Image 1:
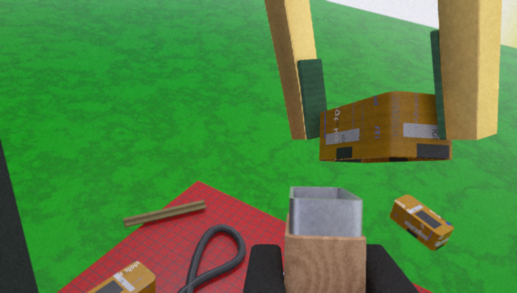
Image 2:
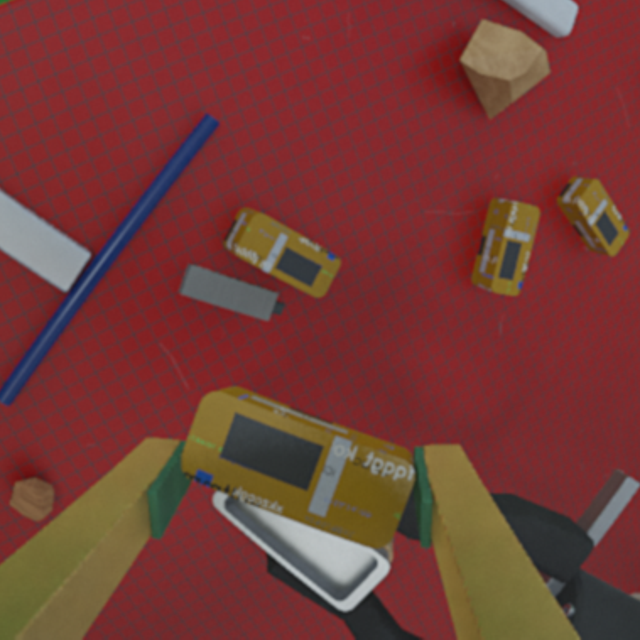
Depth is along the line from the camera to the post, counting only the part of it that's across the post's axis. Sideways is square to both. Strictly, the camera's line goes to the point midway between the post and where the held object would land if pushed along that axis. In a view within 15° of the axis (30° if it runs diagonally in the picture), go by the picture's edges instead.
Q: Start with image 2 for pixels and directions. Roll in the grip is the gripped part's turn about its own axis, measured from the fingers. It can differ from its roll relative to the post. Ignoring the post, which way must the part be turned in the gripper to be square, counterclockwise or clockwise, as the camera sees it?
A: It must be turned counterclockwise in the gripper.
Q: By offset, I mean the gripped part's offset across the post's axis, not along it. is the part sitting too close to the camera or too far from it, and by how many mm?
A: too close to the camera, 22.5 mm
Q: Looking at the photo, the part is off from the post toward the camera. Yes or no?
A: Yes
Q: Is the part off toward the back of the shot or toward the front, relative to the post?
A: Toward the front
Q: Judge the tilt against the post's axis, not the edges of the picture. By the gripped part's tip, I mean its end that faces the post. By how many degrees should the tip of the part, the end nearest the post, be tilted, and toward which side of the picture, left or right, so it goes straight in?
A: 2° to the left
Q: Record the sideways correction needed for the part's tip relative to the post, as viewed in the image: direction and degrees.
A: Left, 2°
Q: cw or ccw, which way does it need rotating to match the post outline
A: cw
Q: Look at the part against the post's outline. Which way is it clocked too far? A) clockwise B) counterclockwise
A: B
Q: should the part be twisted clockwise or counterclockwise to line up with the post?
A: clockwise
